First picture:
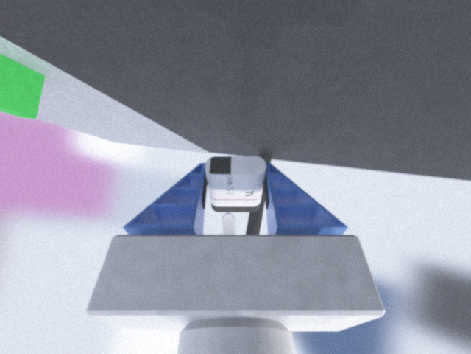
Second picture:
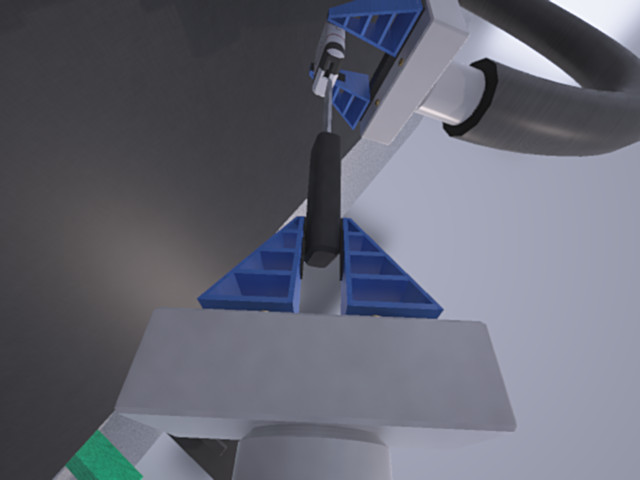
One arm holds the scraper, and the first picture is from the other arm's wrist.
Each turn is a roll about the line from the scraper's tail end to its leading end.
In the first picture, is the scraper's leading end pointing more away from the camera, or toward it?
toward

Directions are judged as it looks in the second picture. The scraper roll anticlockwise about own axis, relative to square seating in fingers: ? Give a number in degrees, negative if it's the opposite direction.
-17

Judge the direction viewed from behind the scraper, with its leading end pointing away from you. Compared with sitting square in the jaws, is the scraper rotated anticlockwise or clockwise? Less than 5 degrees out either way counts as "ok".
clockwise

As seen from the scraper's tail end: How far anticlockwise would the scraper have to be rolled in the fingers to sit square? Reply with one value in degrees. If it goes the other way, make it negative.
17
